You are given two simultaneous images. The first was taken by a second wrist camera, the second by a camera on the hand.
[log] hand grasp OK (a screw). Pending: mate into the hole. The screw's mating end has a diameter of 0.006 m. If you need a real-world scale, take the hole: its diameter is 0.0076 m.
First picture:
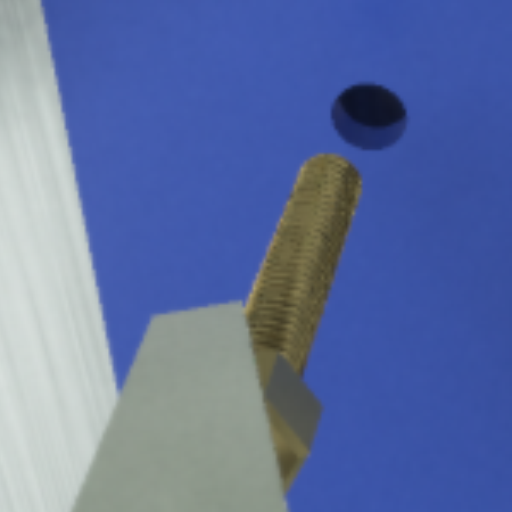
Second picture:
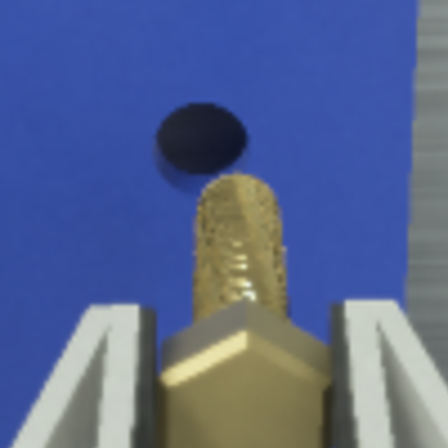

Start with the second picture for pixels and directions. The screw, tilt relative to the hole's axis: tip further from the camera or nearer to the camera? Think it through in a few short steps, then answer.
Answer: If it were straight, the screw would be seen about 21° from end-on
It's seen about 18° from end-on
Its back end leans 21 - 18 = 3° nearer to the camera, so its tip points further from the camera
Final answer: Further
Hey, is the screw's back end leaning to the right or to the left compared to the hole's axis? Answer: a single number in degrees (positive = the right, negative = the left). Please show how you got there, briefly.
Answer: Tip at (237, 212)
30 mm back along its center line: (243, 385)
If it were straight, that would be at (240, 409)
The difference has a component of 1.9 px to the right
At about 17.85 px/mm, that's 1.9 / 17.85 = 0.1 mm
Its back end leans asin(0.1 / 30) = 0° that way
Final answer: 0
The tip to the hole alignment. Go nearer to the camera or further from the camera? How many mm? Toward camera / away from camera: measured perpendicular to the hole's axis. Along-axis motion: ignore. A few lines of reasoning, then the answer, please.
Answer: The second picture: tip at (237, 212), hole at (201, 149)
The first picture: tip at (331, 180), hole at (369, 117)
Let g be the gap along the axis, d the offset away from the second picture's camera, and s the offset to the right in the second picture
s ≈ 2.7 mm
In the second picture it looks 4.3 mm out along the axis: 0.33 g + 0.94 d - 0.02 s = 4.3
In the first picture it looks 6.3 mm out along the axis: 0.5 g - 0.29 d - 0.81 s = 6.3
Solving: g = 16.3 mm, d = -1.1 mm
Final answer: Further, 1.1 mm
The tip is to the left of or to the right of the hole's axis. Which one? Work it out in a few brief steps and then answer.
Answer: Tip at (237, 212), hole at (201, 149)
Gap along the axis ≈ 16.2 mm
Pushed straight in, it lands at (236, 136)
Its miss has a component of 35.0 px to the right
Scale that way ≈ 12.87 px/mm
Offset = 35.0 / 12.87 = 2.7 mm
Final answer: Right
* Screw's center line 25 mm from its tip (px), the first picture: (268, 354)
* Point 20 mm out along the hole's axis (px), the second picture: (198, 248)
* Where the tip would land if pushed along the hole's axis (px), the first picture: (354, 93)
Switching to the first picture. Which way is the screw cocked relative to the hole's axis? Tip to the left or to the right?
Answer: Right
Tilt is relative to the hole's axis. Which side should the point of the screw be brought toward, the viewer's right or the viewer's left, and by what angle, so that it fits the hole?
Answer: The viewer's left, 3°
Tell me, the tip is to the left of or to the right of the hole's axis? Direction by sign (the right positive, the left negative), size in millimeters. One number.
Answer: -2.0
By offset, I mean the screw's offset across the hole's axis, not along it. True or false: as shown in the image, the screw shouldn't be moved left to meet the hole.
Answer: True
